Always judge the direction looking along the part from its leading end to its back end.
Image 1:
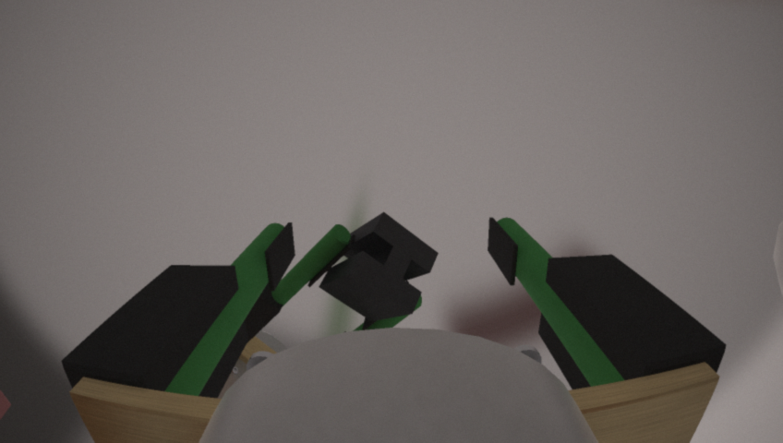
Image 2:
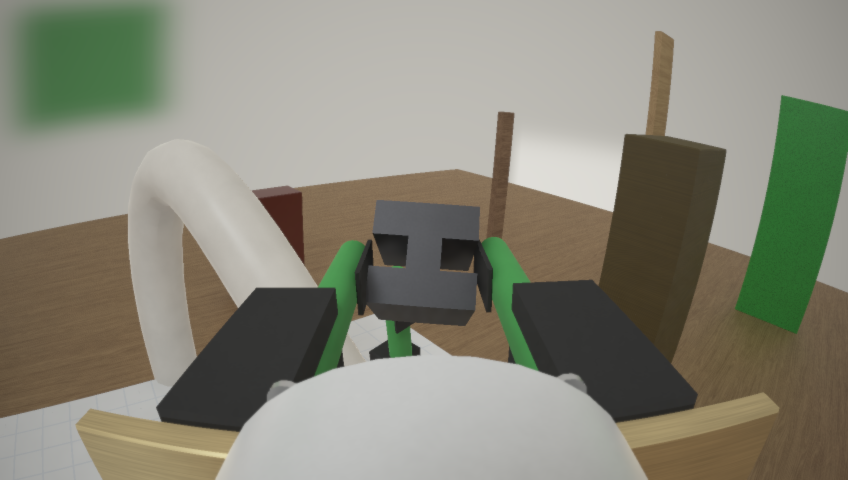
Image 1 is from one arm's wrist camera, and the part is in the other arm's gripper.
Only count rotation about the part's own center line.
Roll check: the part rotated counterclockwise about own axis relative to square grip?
Yes
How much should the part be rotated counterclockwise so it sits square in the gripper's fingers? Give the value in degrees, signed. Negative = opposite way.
-6
